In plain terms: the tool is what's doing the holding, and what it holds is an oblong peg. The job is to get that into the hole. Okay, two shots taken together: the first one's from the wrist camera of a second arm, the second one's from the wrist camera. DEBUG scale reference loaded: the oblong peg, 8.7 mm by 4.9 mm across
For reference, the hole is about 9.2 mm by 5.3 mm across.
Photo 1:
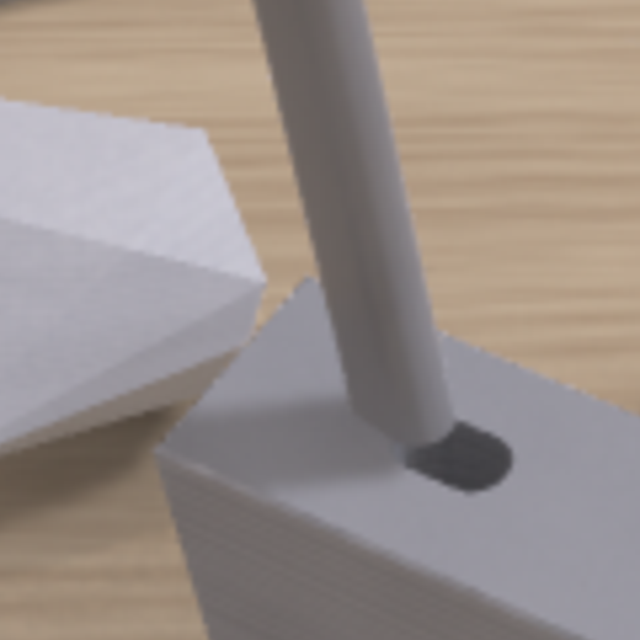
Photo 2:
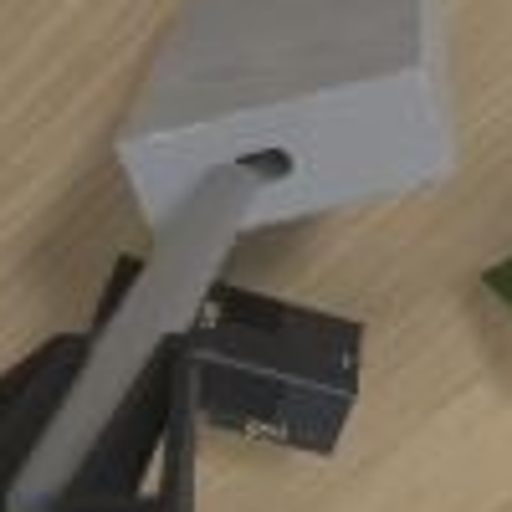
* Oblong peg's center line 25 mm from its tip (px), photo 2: (183, 265)
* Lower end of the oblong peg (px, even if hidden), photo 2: (233, 178)

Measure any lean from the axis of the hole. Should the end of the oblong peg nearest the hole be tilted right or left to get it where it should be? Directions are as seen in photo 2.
left
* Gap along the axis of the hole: 1 mm
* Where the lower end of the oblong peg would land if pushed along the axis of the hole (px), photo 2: (234, 173)

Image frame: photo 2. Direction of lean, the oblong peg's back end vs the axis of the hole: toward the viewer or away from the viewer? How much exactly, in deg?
1.3 degrees toward

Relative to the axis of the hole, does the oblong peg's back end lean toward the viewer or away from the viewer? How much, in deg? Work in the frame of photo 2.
1.3 degrees toward
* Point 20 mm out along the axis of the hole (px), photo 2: (243, 241)
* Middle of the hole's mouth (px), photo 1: (452, 452)
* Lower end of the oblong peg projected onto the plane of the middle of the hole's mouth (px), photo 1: (406, 429)

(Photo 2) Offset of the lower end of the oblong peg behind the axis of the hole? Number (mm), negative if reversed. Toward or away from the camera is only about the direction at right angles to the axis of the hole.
2

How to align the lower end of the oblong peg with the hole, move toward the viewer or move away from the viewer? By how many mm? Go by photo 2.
2 mm toward
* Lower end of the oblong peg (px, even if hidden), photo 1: (404, 416)

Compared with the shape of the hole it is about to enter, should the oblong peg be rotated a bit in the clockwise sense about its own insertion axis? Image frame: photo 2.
No

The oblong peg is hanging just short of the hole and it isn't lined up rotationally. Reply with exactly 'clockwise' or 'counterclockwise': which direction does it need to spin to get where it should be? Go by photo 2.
counterclockwise
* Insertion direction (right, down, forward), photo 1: [0.04, 0.65, 0.76]
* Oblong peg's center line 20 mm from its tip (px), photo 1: (353, 198)

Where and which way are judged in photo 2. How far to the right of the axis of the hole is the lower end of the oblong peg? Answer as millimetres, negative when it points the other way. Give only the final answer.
-4

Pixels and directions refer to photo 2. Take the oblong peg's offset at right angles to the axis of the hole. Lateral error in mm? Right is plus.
-4 mm
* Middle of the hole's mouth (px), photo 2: (261, 167)
